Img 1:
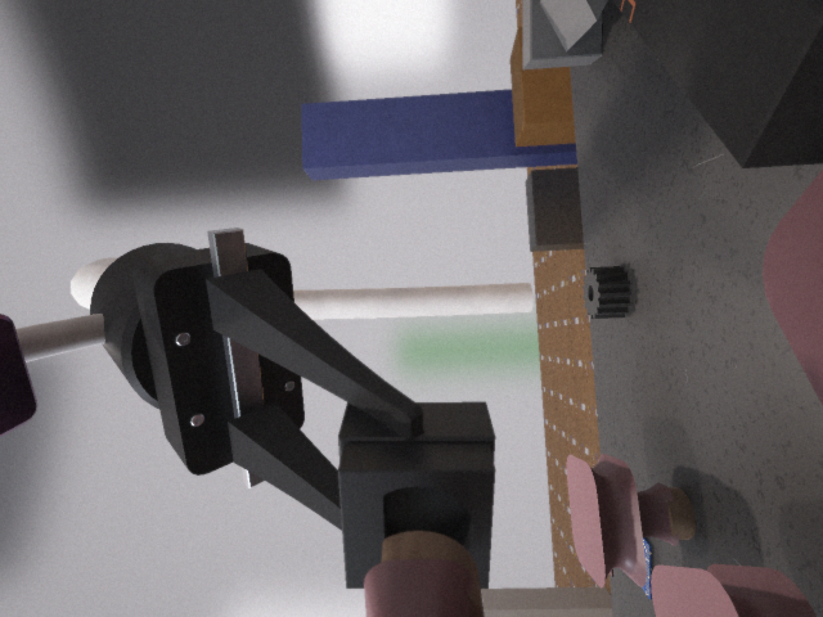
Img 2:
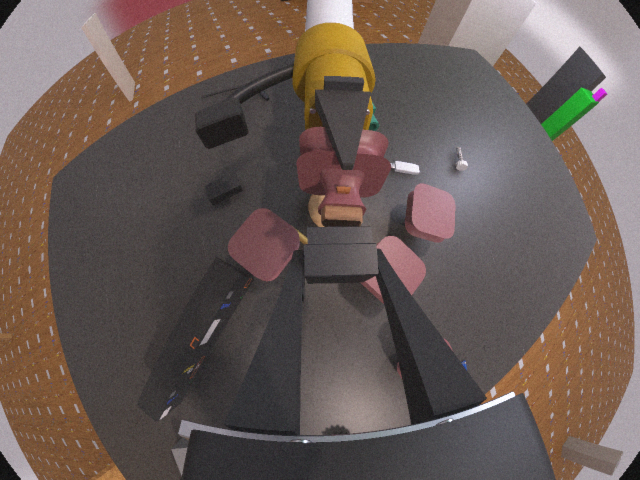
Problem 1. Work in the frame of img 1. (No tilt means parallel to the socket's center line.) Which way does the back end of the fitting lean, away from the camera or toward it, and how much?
Away from the camera, 4 degrees.

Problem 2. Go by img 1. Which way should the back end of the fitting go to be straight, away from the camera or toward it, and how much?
Toward the camera, 4 degrees.

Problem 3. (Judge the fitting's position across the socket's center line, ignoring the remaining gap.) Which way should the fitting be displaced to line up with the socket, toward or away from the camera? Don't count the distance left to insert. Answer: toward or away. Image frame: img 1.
toward
